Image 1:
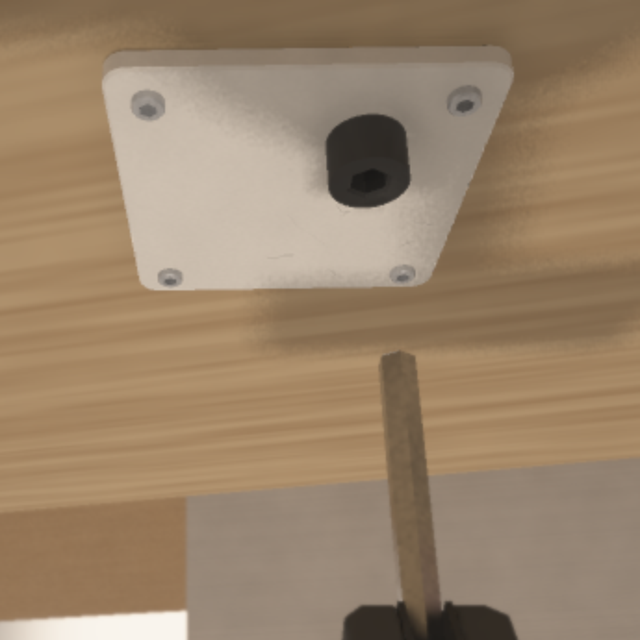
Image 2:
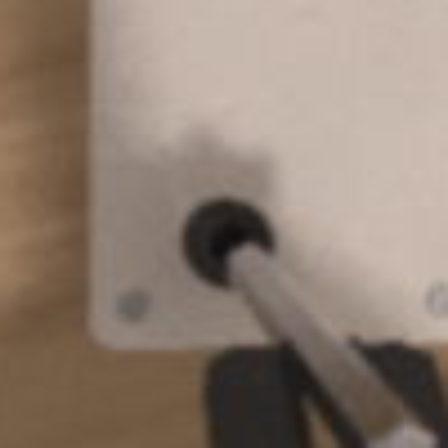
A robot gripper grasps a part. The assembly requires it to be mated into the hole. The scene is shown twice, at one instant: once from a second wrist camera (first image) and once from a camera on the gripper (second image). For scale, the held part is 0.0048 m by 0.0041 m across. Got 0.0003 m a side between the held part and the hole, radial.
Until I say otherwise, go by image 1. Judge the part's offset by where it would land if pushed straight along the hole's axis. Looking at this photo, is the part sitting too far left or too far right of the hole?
It's sitting too far right.
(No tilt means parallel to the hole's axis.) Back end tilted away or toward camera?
toward
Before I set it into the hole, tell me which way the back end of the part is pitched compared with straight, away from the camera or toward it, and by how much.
Toward the camera by 6°
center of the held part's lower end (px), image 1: (396, 359)
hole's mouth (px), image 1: (369, 183)
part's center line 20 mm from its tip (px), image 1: (410, 510)
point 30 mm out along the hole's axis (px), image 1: (386, 392)
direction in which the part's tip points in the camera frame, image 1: [0.00, -0.91, 0.42]
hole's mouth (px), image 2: (230, 245)
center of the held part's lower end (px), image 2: (248, 266)
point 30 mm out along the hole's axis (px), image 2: (270, 270)
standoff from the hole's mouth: 25.6 mm
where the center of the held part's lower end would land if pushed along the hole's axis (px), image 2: (217, 245)
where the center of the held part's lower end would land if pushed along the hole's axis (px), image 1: (381, 183)
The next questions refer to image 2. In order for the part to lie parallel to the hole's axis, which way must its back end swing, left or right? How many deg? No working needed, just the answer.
1 degree left
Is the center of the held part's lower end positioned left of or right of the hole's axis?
left
